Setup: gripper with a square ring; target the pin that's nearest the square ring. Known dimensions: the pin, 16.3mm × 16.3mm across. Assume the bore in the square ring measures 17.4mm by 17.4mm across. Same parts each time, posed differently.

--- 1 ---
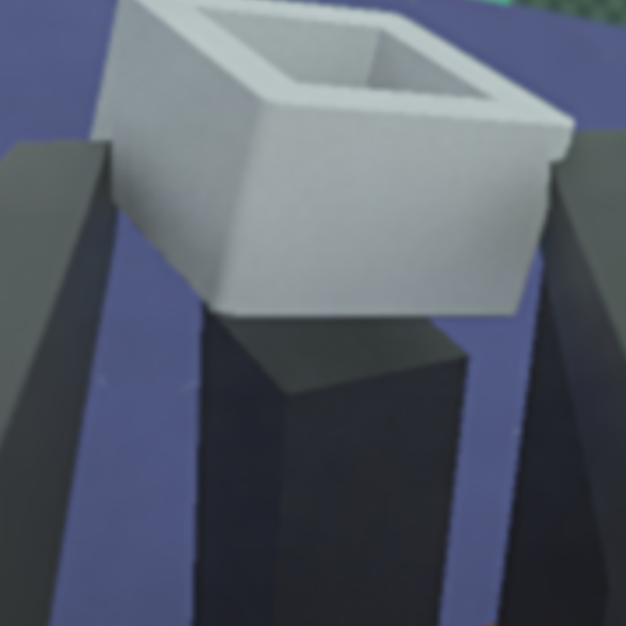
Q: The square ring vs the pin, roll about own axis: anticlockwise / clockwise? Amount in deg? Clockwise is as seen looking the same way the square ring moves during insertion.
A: Anticlockwise, 1°
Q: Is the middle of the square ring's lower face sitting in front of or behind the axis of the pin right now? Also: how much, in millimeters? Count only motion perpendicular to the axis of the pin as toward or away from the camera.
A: In front, 2 mm
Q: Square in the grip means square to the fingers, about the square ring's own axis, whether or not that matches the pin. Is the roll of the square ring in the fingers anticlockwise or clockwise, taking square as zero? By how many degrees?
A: Anticlockwise, 29°
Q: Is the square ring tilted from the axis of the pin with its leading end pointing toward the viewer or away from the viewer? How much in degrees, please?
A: Toward, 6°
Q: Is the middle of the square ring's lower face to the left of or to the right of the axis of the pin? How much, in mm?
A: Left, 3 mm
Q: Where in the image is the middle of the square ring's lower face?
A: (294, 241)
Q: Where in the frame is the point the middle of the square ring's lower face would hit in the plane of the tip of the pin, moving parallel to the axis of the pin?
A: (289, 335)
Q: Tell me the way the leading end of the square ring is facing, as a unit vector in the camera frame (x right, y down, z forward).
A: [-0.23, 0.91, 0.34]

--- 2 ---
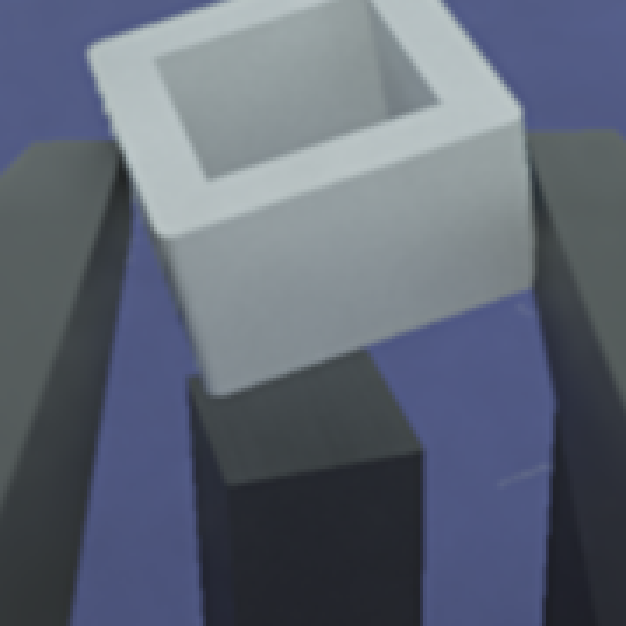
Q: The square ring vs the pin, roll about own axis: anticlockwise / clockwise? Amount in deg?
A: Anticlockwise, 1°
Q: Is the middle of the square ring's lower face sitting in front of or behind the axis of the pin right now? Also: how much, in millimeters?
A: Behind, 1 mm
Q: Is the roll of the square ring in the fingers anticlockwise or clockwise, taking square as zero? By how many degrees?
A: Anticlockwise, 17°
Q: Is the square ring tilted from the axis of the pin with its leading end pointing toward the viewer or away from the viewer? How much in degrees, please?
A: Away, 12°
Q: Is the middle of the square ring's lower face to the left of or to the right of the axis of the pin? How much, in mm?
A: Right, 2 mm
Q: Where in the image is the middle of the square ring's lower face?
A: (326, 239)
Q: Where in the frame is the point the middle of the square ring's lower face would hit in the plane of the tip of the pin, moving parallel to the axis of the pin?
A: (329, 404)
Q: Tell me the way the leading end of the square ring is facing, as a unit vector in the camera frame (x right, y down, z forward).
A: [0.18, 0.75, 0.63]

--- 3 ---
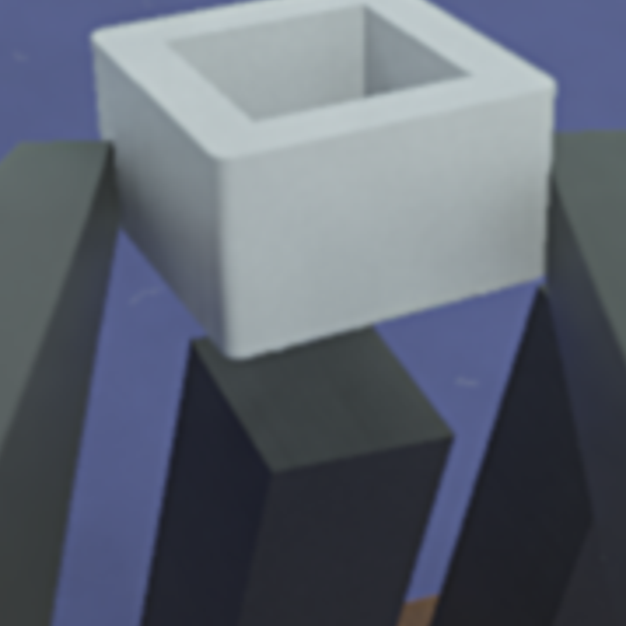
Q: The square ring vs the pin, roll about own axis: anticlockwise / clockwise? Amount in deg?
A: Clockwise, 1°
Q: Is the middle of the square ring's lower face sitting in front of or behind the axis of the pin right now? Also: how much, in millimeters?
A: Behind, 4 mm
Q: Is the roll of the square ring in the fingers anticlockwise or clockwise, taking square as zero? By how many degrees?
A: Anticlockwise, 26°
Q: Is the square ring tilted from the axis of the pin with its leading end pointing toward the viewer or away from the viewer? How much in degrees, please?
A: Toward, 5°
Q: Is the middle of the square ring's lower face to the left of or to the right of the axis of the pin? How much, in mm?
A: Left, 3 mm
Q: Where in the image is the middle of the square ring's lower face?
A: (317, 243)
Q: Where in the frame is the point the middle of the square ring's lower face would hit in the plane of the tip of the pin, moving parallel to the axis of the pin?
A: (293, 351)
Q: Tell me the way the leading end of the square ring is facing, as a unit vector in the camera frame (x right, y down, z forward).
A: [0.02, 0.88, 0.47]

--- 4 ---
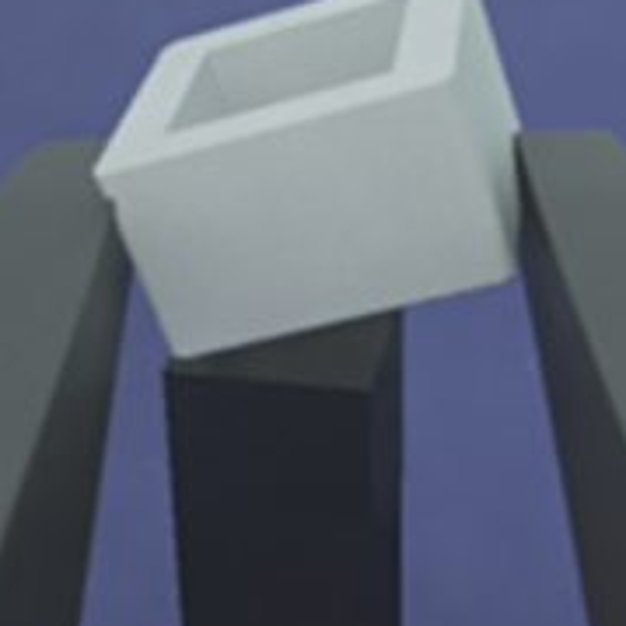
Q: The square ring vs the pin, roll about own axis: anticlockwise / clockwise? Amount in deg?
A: Anticlockwise, 5°
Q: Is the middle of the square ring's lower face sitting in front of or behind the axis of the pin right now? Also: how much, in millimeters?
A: Behind, 1 mm
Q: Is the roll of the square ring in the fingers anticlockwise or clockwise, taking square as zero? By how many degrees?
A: Clockwise, 8°
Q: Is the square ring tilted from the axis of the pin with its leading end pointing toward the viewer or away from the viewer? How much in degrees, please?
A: Toward, 3°
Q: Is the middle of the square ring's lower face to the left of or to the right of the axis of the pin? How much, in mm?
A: Right, 6 mm
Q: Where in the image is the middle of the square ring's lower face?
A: (357, 239)
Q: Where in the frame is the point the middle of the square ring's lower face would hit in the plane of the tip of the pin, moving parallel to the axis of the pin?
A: (358, 317)
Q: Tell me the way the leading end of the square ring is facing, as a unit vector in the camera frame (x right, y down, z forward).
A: [0.33, 0.86, 0.39]

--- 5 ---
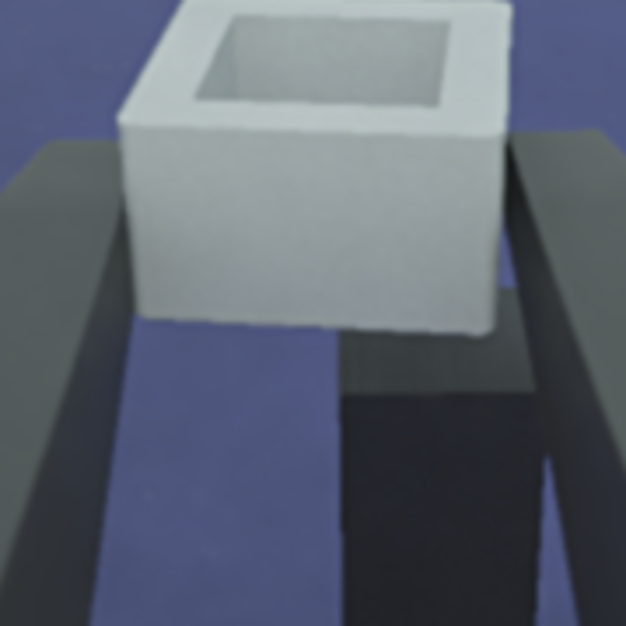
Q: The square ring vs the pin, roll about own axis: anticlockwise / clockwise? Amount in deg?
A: Clockwise, 7°
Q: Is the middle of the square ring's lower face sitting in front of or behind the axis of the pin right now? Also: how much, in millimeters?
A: In front, 1 mm
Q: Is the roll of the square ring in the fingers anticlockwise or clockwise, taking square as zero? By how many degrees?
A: Clockwise, 7°
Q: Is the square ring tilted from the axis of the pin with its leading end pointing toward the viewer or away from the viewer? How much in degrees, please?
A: 0°
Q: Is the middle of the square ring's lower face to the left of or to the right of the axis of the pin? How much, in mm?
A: Left, 8 mm
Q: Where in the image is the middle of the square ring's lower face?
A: (331, 242)
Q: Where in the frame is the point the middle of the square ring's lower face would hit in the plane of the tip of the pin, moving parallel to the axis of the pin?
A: (333, 344)
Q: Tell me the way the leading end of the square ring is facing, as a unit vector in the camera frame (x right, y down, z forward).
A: [0.02, 0.88, 0.47]
